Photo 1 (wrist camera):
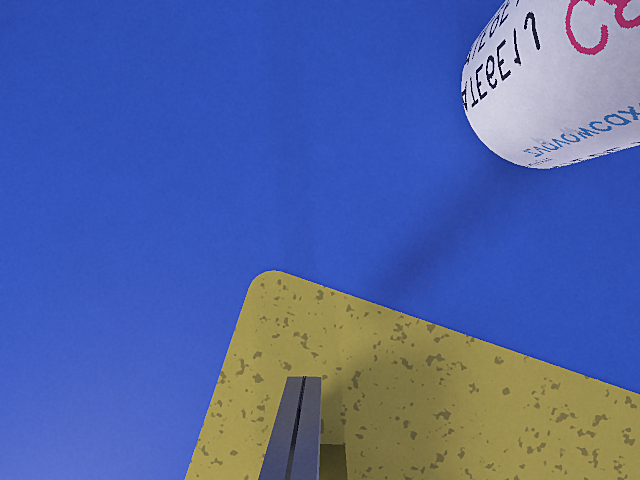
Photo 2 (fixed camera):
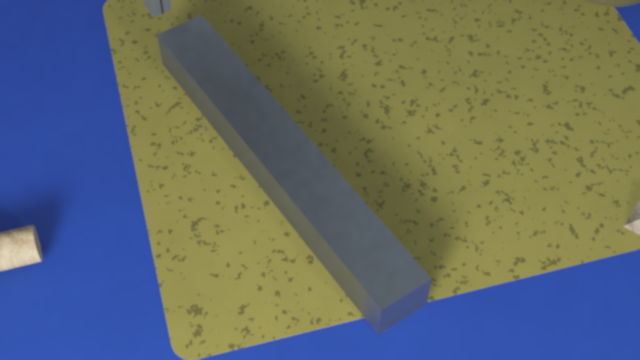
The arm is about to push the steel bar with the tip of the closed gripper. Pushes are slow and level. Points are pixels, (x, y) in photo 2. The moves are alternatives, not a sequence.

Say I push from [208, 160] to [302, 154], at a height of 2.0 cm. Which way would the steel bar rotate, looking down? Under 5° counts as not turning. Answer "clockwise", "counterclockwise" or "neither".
neither

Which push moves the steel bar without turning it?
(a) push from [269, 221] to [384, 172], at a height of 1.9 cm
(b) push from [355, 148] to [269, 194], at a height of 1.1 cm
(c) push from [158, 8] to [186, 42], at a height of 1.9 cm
(c)

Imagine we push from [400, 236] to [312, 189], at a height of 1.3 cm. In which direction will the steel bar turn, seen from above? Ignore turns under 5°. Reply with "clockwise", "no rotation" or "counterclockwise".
clockwise

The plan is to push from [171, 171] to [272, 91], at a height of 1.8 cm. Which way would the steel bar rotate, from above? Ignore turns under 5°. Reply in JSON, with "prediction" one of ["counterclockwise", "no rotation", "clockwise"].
{"prediction": "clockwise"}

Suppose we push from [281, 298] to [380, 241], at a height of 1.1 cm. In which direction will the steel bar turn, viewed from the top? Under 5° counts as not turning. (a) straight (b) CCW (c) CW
b

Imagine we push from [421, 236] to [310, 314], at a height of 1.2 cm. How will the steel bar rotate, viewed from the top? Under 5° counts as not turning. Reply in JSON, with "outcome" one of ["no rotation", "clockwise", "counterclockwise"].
{"outcome": "clockwise"}
